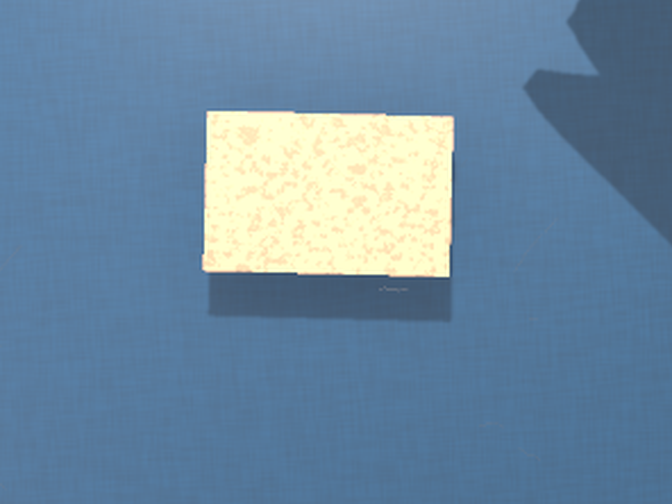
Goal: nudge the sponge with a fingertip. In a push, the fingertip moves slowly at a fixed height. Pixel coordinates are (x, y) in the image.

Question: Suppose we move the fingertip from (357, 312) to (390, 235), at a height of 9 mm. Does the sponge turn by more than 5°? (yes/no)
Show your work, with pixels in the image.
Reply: In the image, it goes mostly up.
The center of mass is at (329, 191).
The push's line passes right of the center of mass.
Pushing up, right of the center of mass, turns it counterclockwise.
Answer: yes
